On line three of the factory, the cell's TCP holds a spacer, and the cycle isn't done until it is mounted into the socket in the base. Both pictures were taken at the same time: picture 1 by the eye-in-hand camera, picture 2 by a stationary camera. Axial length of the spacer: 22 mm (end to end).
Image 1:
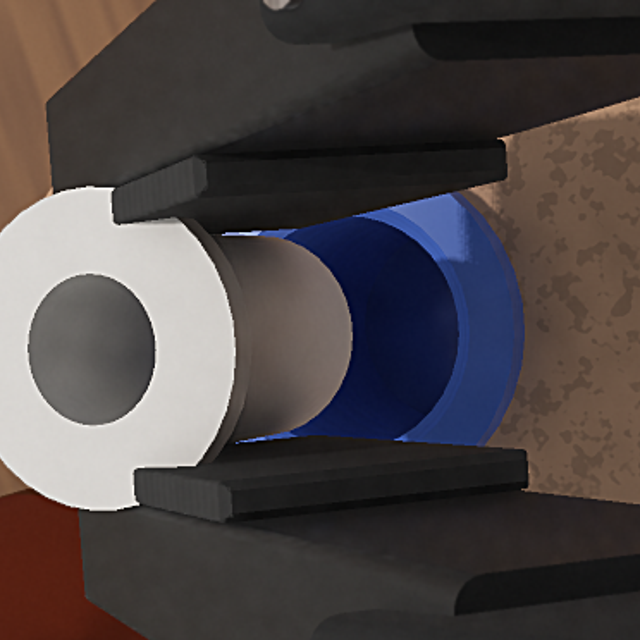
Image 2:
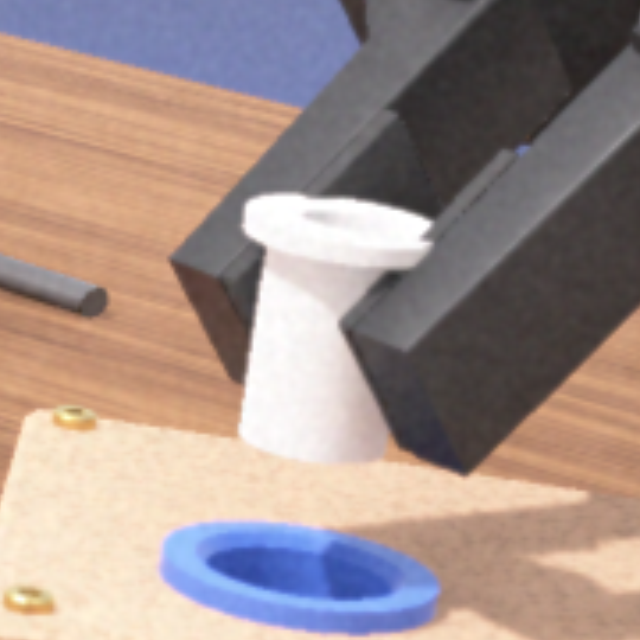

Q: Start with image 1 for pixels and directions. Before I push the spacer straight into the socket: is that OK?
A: Yes. It's lined up and straight, so guide it straight in.
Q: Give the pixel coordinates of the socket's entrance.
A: (336, 334)
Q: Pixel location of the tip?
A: (258, 336)
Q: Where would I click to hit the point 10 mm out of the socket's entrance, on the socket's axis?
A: (280, 339)
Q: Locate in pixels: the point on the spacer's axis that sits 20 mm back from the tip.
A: (109, 348)
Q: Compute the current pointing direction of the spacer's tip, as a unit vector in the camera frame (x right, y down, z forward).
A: [0.59, -0.08, 0.81]
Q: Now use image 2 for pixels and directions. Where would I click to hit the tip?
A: (312, 442)
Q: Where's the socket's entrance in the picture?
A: (300, 564)
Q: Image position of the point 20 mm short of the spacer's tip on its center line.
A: (342, 242)
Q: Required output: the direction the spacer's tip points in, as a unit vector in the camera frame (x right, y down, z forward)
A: [-0.13, 0.97, 0.20]
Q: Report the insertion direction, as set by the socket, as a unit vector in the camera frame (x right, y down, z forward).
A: [-0.13, 0.97, 0.20]
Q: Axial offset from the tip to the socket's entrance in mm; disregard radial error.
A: 12.4 mm
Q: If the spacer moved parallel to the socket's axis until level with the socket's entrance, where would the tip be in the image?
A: (293, 564)
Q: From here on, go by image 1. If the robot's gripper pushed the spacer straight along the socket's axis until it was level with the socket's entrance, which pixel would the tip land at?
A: (330, 330)
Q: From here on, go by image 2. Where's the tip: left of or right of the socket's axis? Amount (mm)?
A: Left, 0.7 mm
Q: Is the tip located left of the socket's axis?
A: Yes
